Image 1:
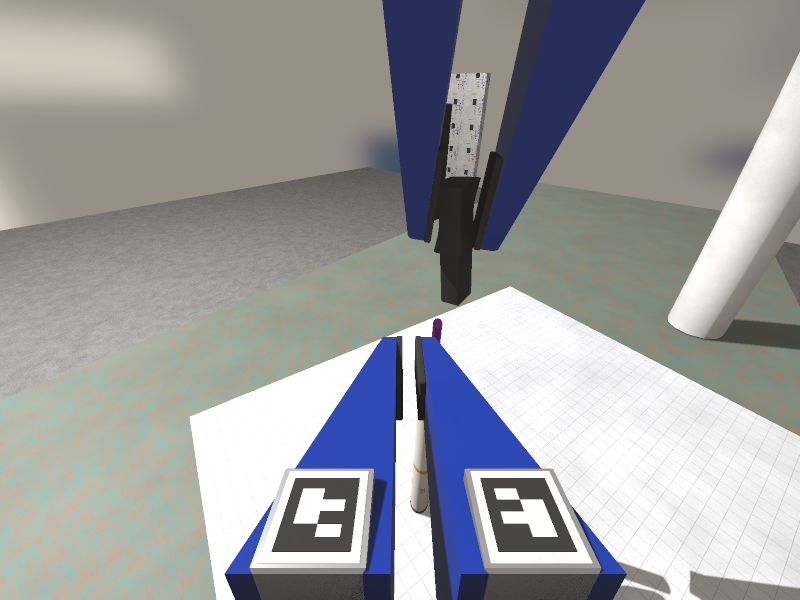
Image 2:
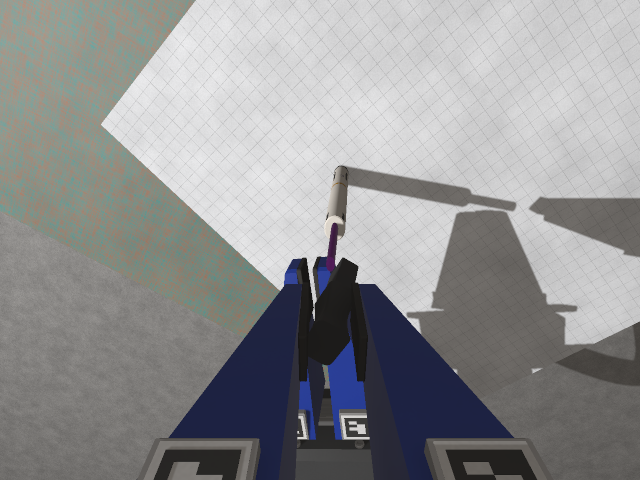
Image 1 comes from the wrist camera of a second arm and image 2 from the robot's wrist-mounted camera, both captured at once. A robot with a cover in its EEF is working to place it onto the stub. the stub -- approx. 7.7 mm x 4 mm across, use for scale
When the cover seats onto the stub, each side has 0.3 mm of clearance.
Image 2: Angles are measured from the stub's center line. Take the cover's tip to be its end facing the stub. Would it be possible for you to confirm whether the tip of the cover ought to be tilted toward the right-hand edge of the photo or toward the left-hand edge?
It ought to be tilted toward the left-hand edge.

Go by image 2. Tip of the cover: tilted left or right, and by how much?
Right by 6°

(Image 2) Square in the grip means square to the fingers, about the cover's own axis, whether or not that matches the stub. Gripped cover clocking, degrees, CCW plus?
-28°

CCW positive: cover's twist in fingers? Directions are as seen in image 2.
-28°

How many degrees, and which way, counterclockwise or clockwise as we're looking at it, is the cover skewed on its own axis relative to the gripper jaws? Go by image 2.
28 degrees clockwise

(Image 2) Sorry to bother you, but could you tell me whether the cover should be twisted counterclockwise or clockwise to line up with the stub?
Counterclockwise

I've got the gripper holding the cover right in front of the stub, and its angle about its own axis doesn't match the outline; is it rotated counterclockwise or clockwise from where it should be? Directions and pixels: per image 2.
It's rotated 28° clockwise from where it should be.

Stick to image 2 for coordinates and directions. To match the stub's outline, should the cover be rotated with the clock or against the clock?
against

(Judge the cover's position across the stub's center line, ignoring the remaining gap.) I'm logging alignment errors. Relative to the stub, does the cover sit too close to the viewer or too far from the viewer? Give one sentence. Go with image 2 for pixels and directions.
It sits too close to the viewer.

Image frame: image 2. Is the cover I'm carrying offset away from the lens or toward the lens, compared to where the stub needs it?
It's offset toward the lens.

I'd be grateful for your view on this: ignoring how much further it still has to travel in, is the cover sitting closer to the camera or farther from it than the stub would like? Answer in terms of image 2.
closer

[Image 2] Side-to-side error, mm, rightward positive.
6.4 mm

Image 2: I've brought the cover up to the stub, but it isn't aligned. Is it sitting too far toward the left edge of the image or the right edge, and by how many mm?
The right edge, 6.4 mm
